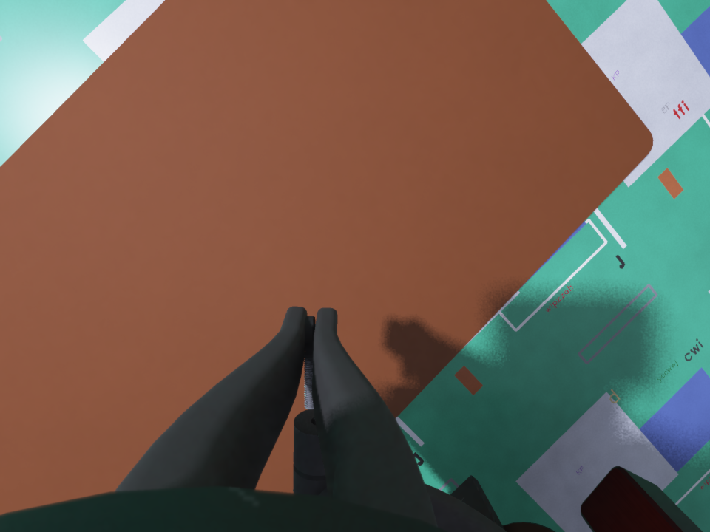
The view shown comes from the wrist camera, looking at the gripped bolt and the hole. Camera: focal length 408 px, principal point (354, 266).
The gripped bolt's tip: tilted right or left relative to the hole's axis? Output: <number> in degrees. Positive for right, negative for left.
1
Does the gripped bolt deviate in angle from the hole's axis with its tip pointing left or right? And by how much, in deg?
Right, 1°
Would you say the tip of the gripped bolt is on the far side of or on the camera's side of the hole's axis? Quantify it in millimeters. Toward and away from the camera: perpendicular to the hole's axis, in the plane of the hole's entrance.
Camera's side, 1.6 mm
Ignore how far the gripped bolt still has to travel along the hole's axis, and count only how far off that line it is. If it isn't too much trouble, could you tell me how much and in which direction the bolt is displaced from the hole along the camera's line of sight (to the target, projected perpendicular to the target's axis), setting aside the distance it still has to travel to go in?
1.6 mm toward the camera
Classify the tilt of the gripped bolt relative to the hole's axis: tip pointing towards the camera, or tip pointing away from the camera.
Towards
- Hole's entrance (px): (319, 420)
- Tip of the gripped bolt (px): (311, 406)
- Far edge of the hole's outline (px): (319, 416)
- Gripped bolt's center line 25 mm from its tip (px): (310, 322)
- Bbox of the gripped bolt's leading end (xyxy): [304, 403, 317, 409]
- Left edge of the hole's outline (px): (310, 420)
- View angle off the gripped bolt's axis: 67°
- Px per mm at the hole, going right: 3.3
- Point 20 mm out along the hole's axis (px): (320, 357)
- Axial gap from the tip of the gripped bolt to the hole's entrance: 5.5 mm
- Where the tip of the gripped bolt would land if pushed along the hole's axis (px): (310, 423)
